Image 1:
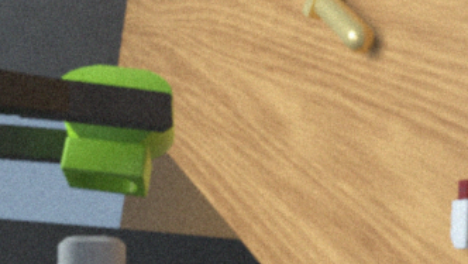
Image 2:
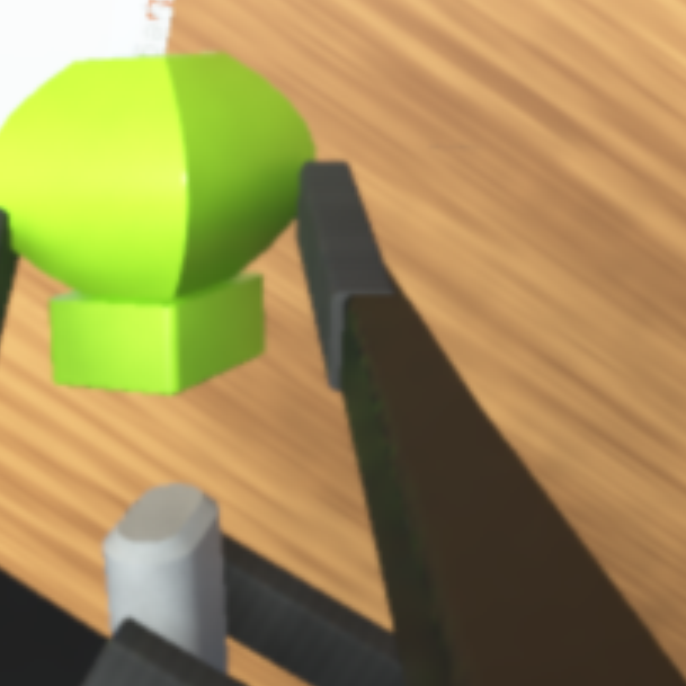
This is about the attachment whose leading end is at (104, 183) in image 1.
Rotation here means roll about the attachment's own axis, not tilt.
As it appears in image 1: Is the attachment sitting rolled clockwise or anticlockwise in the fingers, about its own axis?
anticlockwise
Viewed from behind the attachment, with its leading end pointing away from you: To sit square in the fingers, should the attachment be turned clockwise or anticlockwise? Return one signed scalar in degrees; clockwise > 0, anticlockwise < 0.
-28
